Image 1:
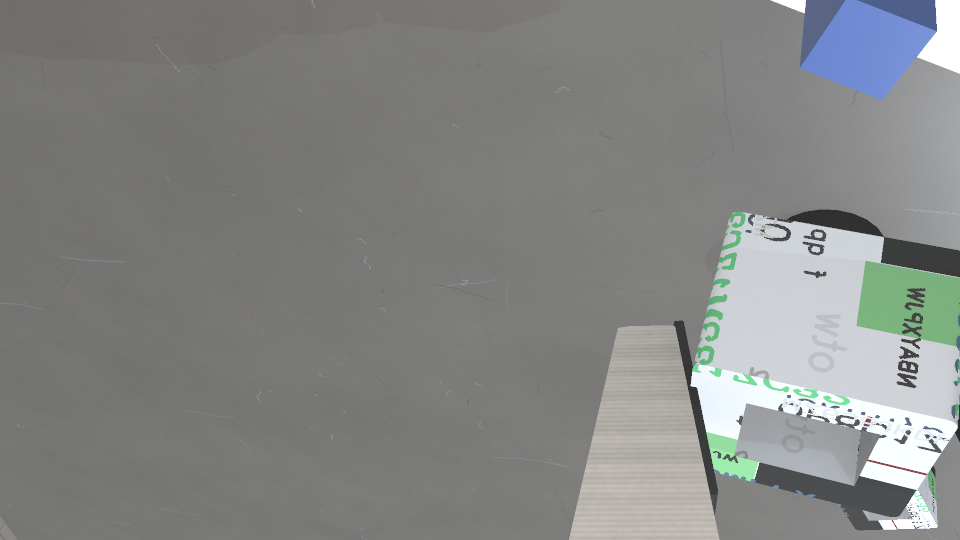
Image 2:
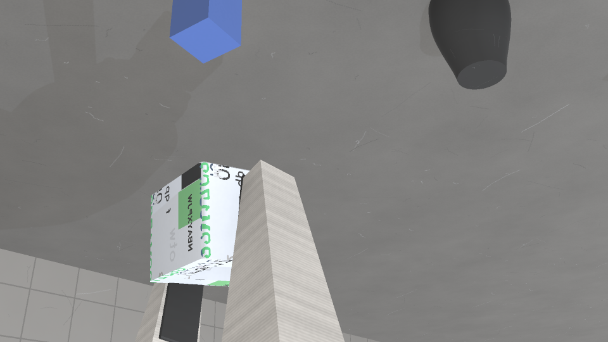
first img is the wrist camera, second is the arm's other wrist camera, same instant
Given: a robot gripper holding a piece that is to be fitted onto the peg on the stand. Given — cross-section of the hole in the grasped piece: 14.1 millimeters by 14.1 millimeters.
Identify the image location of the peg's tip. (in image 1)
[865, 50]
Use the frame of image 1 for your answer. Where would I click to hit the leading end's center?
[827, 292]
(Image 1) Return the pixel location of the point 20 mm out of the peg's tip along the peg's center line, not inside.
[863, 139]
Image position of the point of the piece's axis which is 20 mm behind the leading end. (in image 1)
[804, 431]
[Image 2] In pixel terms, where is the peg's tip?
[205, 41]
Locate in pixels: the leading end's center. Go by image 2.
[222, 187]
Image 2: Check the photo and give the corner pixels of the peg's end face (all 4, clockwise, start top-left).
[169, 37], [208, 17], [241, 45], [203, 63]
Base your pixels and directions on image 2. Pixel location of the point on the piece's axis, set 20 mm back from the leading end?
[224, 266]
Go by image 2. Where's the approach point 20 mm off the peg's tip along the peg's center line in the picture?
[202, 102]
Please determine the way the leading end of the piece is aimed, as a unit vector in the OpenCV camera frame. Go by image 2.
[-0.08, -0.93, 0.35]
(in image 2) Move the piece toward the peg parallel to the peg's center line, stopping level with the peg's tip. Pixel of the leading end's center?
[226, 57]
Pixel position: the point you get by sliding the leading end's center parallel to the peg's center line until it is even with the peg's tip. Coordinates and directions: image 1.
[837, 93]
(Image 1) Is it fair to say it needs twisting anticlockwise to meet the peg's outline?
No
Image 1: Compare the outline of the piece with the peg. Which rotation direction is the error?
Counterclockwise
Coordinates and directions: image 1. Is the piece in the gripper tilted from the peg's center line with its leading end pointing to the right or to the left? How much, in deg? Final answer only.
right, 5°
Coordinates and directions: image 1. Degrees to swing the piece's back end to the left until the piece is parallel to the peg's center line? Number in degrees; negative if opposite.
-5
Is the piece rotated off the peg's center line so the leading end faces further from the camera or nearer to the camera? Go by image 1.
nearer
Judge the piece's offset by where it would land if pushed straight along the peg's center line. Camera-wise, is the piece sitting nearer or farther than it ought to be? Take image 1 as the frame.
farther
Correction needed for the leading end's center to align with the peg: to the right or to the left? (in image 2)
left
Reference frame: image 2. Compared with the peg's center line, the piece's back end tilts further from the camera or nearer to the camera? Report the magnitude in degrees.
further, 7°
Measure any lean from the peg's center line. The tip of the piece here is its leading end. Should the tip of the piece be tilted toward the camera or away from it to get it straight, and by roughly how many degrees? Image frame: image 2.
Away from the camera, 7°
